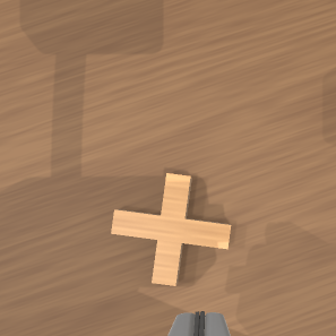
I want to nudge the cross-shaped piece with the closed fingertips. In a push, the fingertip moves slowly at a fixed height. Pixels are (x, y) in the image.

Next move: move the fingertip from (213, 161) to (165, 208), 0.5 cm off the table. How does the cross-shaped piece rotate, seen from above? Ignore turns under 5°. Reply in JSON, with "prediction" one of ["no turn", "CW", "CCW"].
{"prediction": "CCW"}
